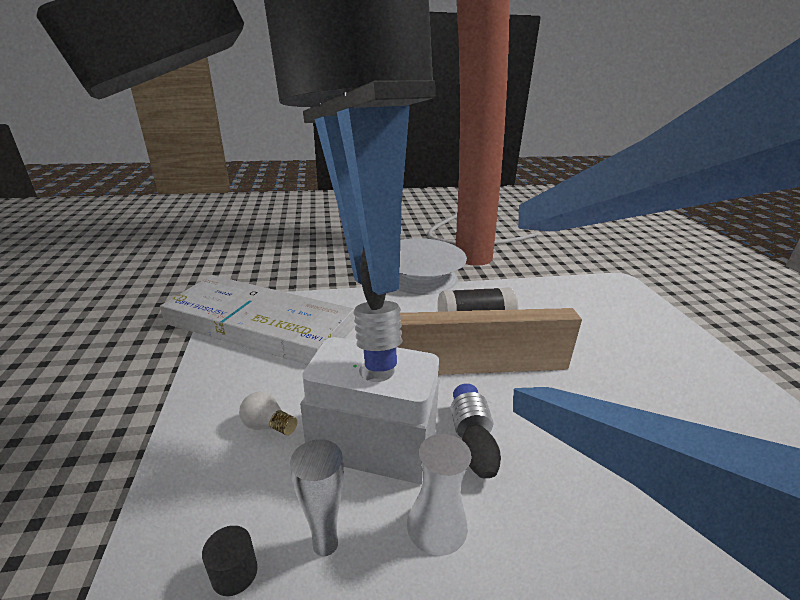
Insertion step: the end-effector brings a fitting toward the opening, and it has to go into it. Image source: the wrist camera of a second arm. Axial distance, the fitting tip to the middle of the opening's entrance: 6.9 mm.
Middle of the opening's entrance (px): (376, 370)
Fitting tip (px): (381, 364)
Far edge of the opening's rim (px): (376, 360)
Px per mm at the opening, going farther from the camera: 1.2
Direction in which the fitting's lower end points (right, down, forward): [0.06, 0.95, 0.30]
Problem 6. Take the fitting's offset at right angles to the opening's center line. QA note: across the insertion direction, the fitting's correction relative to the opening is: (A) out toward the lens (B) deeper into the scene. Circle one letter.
B
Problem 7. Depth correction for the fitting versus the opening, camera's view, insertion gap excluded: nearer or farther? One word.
farther
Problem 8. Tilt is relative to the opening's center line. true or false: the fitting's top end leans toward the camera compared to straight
false
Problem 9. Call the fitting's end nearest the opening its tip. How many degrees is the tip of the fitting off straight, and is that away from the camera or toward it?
14°, toward the camera
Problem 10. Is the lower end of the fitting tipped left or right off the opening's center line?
Right
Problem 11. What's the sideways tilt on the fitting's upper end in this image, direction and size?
Left, 4°
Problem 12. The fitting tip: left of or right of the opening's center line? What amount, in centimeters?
Right, 0.22 cm
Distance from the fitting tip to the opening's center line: 0.46 cm
